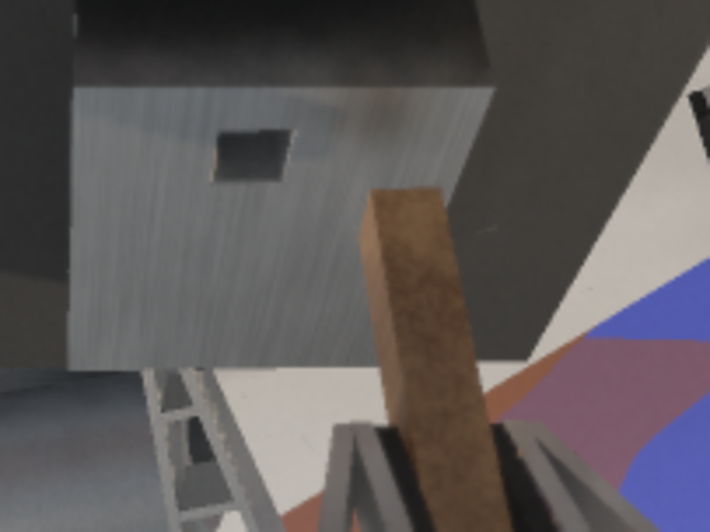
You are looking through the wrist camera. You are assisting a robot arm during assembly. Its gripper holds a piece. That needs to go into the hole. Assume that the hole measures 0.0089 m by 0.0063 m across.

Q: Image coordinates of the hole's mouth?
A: (252, 157)

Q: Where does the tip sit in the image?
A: (398, 212)

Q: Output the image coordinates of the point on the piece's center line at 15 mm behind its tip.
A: (431, 394)

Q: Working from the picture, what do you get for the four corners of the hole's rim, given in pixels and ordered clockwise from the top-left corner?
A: (220, 131), (293, 131), (282, 181), (212, 182)

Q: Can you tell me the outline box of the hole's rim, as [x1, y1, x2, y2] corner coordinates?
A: [212, 131, 293, 182]

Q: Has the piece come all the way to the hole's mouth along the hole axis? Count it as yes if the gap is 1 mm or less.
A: no

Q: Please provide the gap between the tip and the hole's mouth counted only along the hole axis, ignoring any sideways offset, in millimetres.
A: 5.0

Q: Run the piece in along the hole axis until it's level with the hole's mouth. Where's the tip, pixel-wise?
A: (390, 158)

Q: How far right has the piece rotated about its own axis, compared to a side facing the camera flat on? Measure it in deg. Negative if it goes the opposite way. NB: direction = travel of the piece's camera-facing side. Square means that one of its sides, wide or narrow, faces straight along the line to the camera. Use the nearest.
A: 12

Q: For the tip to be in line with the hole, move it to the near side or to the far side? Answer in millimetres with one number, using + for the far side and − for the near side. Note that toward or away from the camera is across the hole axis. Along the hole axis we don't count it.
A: -2.7

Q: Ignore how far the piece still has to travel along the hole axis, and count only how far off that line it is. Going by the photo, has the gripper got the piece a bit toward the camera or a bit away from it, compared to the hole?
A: A bit away from the camera, 2.7 mm.

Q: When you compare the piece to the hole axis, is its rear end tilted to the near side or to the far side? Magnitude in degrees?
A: 0°

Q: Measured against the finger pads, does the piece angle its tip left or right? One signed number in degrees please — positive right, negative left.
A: -2
